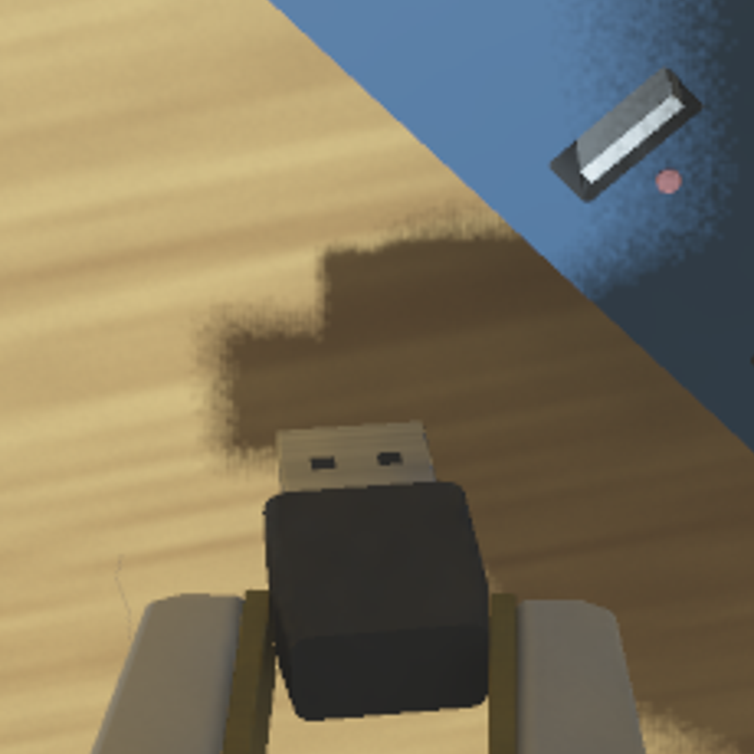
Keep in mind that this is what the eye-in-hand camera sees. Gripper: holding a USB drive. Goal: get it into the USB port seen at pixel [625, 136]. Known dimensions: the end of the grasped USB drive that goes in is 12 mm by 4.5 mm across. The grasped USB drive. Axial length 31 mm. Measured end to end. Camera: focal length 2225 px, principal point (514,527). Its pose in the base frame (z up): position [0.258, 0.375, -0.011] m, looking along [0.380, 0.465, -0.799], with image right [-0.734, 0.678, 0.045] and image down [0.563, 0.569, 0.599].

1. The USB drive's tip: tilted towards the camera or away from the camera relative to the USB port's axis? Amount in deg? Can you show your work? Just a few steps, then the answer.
Tip at (350,448)
30 mm back along its center line: (390,666)
If it were straight, that would be at (344,688)
The difference has a component of 16.9 px towards the camera
At about 10.74 px/mm, that's 16.9 / 10.74 = 1.6 mm
Its tail end leans asin(1.6 / 30) = 3° that way, so its tip points away from the camera
Final answer: away, 3°
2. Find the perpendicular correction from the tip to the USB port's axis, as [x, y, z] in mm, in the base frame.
[-32.9, -2.5, 0.0]
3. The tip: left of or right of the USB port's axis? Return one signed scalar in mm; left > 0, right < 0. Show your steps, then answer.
Tip at (350,448), USB port at (625,136)
Gap along the axis ≈ 7.1 mm
Pushed straight in, it lands at (351,400)
Its miss has a component of 290.3 px left
Scale that way ≈ 12.28 px/mm
Offset = 290.3 / 12.28 = 23.6 mm
Final answer: 23.6
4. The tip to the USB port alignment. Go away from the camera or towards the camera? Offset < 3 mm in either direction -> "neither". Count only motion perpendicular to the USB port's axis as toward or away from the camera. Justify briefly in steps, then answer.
Tip at (350,448), USB port at (625,136)
Gap along the axis ≈ 7.1 mm
Pushed straight in, it lands at (351,400)
Its miss has a component of 244.8 px away from the camera
Scale that way ≈ 10.66 px/mm
Offset = 244.8 / 10.66 = 23.0 mm
Final answer: towards
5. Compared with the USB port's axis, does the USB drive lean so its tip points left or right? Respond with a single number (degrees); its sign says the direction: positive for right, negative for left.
-6
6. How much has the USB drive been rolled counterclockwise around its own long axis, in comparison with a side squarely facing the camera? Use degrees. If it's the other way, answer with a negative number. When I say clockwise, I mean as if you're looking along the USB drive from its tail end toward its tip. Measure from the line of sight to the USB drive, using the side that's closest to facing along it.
-7
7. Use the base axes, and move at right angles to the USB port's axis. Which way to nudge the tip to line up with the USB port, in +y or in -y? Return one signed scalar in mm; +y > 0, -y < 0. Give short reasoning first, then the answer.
Move right ≈ 23.6 mm, along [-0.77, 0.64, 0.00]
Move away from the camera ≈ -23.0 mm, along [0.64, 0.77, 0.00]
y: 23.6 × 0.64 + -23.0 × 0.77 = -2.6 mm
Final answer: -2.6
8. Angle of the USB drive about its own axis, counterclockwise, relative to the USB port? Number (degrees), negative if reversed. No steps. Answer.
-44
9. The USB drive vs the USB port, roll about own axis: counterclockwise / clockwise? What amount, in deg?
clockwise, 44°
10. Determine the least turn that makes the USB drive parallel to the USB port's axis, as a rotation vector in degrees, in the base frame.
[2, 7, 0]
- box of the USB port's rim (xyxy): [545, 64, 705, 205]
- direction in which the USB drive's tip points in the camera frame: [-0.15, -0.55, 0.82]
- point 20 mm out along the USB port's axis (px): (649,265)
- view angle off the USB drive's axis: 32°
